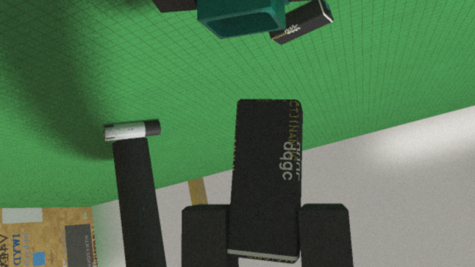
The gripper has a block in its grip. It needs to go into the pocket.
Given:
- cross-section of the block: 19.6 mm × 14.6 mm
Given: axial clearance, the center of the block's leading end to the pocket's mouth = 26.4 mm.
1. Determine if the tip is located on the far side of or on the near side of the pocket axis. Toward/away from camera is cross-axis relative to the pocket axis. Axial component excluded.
far side

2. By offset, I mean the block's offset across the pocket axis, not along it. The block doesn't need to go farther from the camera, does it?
No, it doesn't.
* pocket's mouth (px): [242, 25]
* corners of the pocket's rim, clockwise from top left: [203, 22], [267, 10], [280, 28], [222, 37]

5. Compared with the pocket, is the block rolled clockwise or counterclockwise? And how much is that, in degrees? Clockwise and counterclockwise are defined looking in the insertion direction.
8° clockwise
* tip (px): [270, 104]
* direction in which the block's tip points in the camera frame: [0.08, -0.96, 0.28]
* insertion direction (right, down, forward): [-0.02, -0.97, 0.24]

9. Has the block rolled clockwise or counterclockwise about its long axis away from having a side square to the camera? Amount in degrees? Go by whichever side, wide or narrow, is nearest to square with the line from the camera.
8° counterclockwise

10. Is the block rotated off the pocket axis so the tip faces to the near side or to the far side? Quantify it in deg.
3° to the far side

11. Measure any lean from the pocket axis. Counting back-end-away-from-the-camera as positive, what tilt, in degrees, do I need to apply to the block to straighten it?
3 degrees
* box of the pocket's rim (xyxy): [203, 10, 280, 37]

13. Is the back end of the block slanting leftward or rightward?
It slants leftward.
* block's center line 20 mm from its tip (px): [268, 167]
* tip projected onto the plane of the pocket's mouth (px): [267, 27]
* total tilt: 6°
